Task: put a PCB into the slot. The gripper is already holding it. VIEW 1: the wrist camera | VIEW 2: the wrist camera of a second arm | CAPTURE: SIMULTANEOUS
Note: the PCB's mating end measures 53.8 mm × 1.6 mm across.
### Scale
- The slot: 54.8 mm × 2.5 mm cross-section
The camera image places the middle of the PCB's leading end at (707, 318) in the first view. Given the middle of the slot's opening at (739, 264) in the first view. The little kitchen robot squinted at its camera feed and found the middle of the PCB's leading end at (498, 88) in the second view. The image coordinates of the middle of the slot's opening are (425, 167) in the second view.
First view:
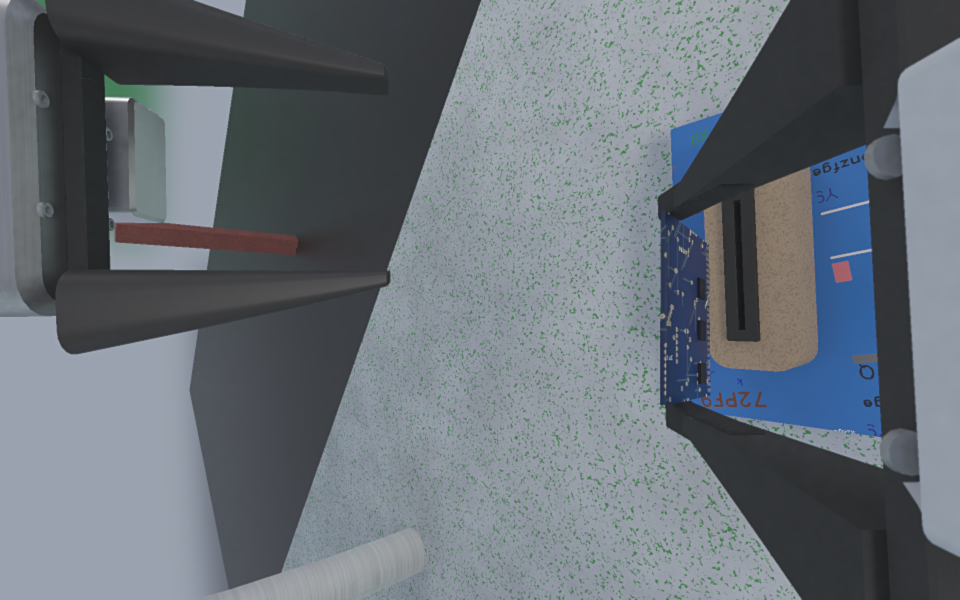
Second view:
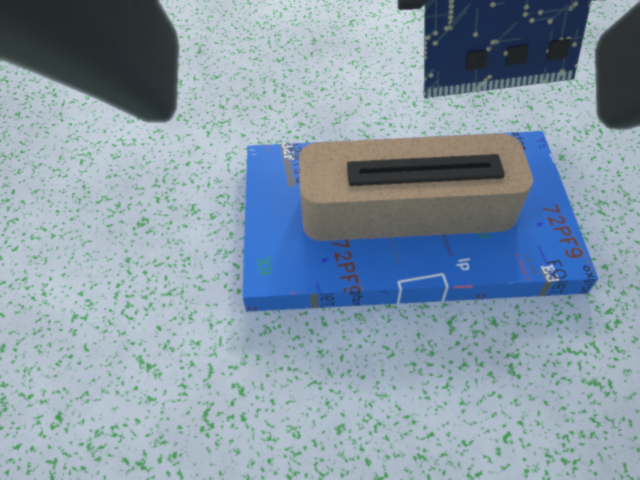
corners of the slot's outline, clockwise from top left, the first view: (733, 200), (739, 199), (745, 329), (738, 329)
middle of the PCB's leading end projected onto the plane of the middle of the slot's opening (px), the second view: (476, 161)
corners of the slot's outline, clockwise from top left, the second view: (359, 168), (489, 162), (491, 166), (359, 173)
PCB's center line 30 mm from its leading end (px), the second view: (507, 9)
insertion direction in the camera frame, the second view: [0.02, 0.58, 0.82]
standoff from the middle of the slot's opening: 40 mm

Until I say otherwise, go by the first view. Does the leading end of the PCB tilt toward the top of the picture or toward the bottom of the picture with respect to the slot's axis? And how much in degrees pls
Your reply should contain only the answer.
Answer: down, 6 deg

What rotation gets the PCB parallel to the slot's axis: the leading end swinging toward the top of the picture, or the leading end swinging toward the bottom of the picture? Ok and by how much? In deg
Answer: up, 6 deg
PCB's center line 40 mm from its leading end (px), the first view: (672, 308)
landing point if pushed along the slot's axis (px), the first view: (746, 316)

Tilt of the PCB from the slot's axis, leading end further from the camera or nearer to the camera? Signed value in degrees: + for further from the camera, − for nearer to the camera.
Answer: +8
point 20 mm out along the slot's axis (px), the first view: (720, 261)
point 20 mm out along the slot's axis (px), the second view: (431, 133)

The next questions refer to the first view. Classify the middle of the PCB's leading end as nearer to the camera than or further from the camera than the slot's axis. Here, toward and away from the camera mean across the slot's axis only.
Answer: nearer

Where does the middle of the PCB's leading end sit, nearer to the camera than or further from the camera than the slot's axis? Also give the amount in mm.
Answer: nearer, 5 mm
